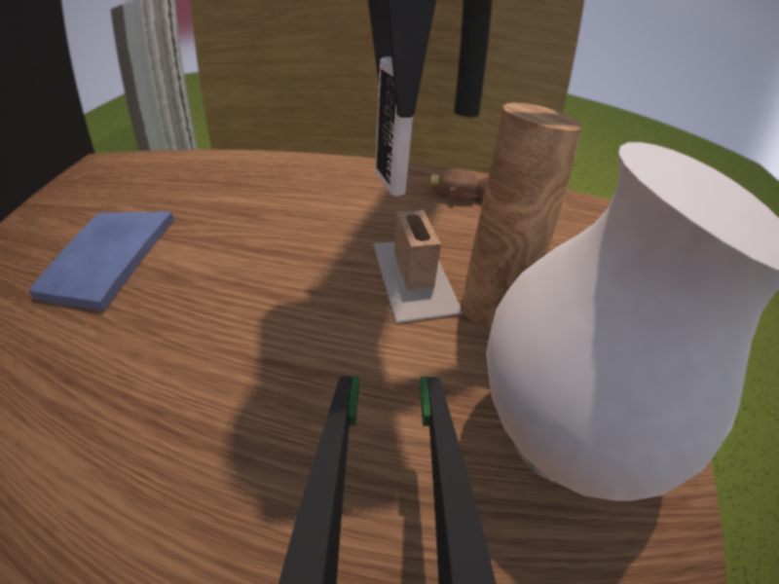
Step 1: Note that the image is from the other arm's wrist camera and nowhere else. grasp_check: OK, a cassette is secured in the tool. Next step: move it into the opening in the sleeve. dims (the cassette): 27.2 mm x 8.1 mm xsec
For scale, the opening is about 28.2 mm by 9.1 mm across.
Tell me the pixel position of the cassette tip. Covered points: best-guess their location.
(389, 183)
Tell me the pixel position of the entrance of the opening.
(417, 227)
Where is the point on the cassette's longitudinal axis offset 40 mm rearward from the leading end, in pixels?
(394, 113)
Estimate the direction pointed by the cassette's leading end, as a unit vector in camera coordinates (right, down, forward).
[-0.06, 0.66, 0.74]
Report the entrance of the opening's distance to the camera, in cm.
22.3 cm
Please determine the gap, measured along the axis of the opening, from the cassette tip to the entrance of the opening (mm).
30 mm
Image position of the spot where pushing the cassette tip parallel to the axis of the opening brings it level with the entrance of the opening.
(387, 230)
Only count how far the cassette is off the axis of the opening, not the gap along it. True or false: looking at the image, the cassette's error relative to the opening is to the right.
False
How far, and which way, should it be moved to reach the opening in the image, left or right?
17 mm right
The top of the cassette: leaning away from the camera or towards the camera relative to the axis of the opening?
towards
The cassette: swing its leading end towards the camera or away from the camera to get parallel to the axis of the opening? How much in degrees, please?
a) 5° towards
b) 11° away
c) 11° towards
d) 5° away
a
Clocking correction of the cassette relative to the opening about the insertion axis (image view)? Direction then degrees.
CW 11 deg
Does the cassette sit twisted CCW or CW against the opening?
It sits twisted 11° CCW.
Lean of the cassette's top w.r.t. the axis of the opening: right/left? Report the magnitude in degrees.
right, 1°
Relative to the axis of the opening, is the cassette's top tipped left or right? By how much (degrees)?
right, 1°
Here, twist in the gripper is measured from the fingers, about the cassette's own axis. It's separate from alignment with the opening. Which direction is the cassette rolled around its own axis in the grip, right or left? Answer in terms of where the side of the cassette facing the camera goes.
right
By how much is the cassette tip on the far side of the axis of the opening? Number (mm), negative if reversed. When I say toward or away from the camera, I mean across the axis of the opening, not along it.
-6
